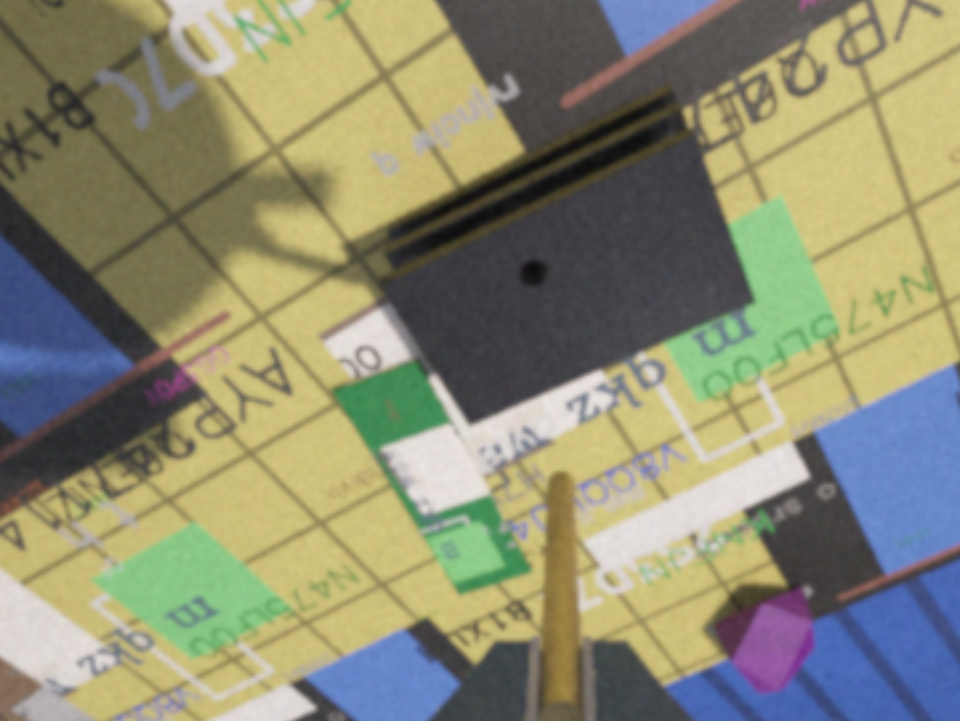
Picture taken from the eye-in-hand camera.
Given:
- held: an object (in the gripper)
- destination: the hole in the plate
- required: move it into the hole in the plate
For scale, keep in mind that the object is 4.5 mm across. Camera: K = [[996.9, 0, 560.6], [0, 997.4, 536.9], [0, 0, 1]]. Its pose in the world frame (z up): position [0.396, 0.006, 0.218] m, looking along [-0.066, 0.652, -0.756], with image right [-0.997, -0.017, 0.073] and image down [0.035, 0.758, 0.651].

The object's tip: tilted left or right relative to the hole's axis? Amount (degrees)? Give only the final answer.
right, 2°
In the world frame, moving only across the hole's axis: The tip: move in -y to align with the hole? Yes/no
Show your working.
Move right ≈ -0.5 mm, along [-0.99, -0.11, 0.00]
Move away from the camera ≈ 3.3 mm, along [-0.11, 0.99, 0.00]
y: -0.5 × -0.11 + 3.3 × 0.99 = 3.3 mm
=> no
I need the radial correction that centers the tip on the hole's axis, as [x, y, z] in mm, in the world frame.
[0.1, 3.3, 0.0]
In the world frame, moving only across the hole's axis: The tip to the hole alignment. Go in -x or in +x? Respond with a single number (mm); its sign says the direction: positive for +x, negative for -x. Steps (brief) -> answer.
Move right ≈ -0.5 mm, along [-0.99, -0.11, 0.00]
Move away from the camera ≈ 3.3 mm, along [-0.11, 0.99, 0.00]
x: -0.5 × -0.99 + 3.3 × -0.11 = 0.1 mm
=> 0.1
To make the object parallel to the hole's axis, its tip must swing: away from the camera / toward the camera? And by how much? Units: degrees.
toward, 19°
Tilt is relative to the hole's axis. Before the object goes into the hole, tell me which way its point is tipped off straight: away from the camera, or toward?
Away
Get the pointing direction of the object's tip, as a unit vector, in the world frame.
[-0.07, 0.32, -0.94]
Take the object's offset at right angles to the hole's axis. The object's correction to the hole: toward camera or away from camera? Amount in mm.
Away from camera, 3.3 mm.
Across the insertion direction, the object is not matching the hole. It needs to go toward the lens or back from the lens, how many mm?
Back from the lens, 3.3 mm.
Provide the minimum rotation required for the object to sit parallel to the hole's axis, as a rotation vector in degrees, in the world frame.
[-19, -4, 0]
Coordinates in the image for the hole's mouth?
(533, 273)
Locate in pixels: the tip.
(561, 483)
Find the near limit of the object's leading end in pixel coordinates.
(559, 470)
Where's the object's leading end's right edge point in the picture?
(574, 482)
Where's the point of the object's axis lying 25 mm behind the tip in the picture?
(561, 542)
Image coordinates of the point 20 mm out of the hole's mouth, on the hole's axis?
(538, 316)
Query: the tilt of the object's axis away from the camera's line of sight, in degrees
19°
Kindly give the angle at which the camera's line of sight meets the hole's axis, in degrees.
26°
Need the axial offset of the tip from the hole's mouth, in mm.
82.3 mm
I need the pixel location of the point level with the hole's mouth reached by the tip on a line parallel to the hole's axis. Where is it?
(534, 259)
